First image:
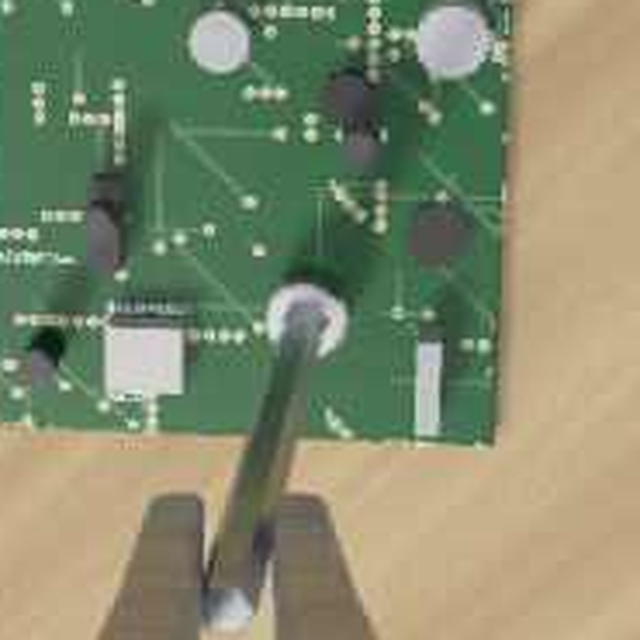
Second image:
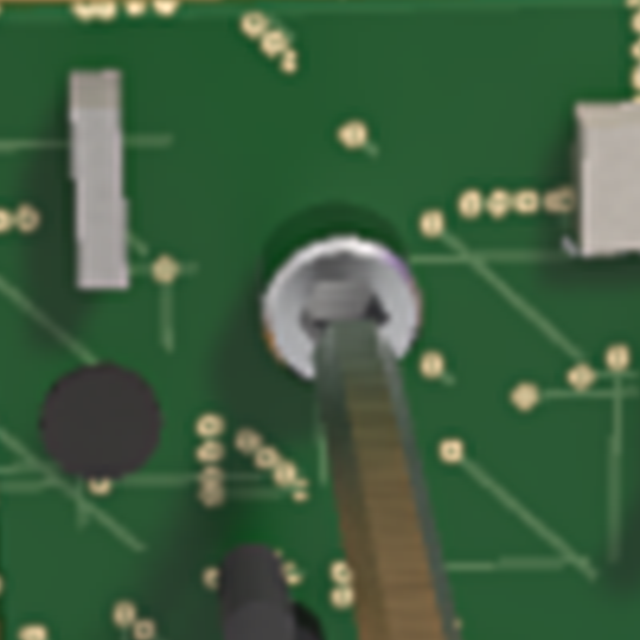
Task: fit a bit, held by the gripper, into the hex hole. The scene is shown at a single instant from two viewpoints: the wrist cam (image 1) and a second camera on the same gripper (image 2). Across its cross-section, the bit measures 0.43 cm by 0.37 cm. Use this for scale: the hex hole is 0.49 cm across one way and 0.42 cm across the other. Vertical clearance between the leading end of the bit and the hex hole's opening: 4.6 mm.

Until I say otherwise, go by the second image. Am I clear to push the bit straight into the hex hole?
Yes. It's lined up and straight, so push it straight in.
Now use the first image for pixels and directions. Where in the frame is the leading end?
(300, 335)
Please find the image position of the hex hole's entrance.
(305, 321)
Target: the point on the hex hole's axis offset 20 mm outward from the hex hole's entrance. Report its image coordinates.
(288, 386)
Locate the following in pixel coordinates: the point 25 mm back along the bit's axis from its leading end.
(277, 419)
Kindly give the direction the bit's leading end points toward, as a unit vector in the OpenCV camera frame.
[0.11, -0.25, 0.96]
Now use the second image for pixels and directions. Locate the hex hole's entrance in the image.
(343, 318)
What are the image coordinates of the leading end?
(352, 351)
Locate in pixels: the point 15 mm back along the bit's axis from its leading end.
(377, 476)
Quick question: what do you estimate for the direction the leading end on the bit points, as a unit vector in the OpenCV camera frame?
[-0.11, -0.47, 0.88]
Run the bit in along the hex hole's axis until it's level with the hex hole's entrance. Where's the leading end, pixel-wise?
(345, 317)
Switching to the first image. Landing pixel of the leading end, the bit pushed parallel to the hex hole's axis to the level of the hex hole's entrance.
(304, 321)
